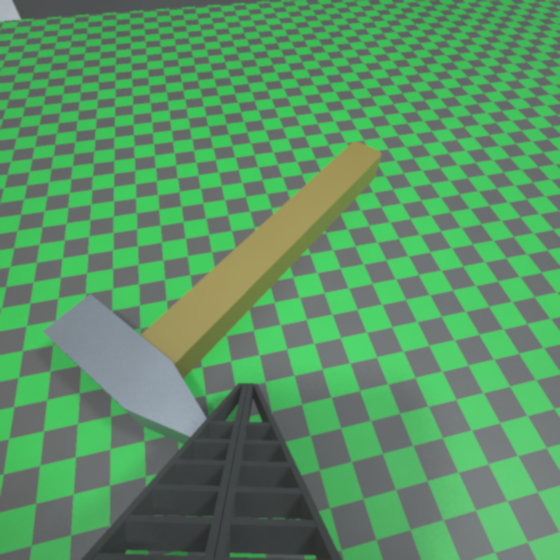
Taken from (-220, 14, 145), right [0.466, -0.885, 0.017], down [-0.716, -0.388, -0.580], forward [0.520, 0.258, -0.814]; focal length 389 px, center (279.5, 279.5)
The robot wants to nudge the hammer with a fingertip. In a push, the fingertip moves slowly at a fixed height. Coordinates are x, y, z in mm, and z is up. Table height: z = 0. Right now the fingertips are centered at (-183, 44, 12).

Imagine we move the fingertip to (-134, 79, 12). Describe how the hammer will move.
It slides, and turns counterclockwise by about 20° (seen from above).

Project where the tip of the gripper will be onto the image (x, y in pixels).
(236, 258)

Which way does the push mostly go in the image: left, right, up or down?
up

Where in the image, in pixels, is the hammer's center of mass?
(153, 353)

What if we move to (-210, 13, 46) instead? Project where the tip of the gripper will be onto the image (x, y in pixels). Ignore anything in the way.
(299, 506)

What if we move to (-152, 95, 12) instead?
(181, 271)
